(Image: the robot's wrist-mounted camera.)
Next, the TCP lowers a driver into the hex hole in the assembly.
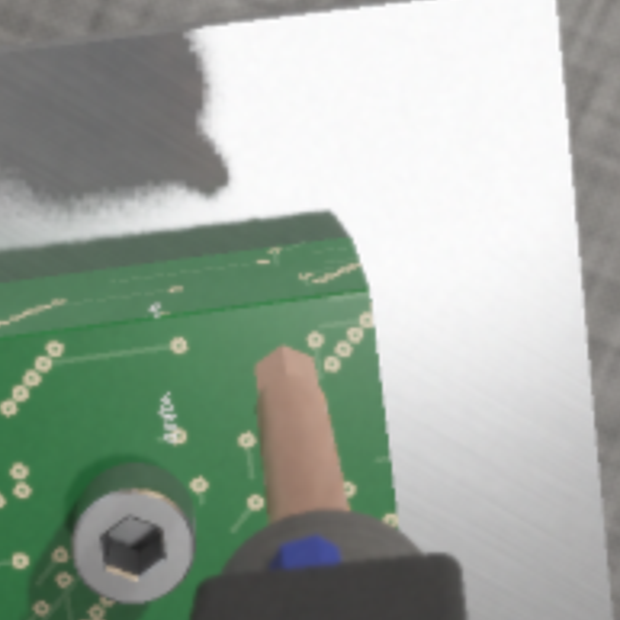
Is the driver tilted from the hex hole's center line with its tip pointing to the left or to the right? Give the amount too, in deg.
0.1 degrees left
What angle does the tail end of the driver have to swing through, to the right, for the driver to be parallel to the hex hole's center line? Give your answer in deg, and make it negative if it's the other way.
-0.1
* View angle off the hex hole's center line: 21.8 degrees
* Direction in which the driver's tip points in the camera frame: [-0.10, -0.23, 0.97]
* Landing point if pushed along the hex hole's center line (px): (276, 318)
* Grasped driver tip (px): (285, 375)
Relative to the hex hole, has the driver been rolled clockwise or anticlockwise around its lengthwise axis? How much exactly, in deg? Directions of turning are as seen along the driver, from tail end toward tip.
0.0 degrees
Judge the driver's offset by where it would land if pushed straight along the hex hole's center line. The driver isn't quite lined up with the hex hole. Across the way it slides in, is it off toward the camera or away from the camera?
toward
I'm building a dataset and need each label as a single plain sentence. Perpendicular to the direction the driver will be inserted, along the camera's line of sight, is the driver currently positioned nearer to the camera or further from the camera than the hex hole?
It is positioned nearer to the camera.
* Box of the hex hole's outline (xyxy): [104, 520, 163, 576]
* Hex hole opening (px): (133, 548)
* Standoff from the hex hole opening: 20.4 mm
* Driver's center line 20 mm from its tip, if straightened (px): (296, 444)
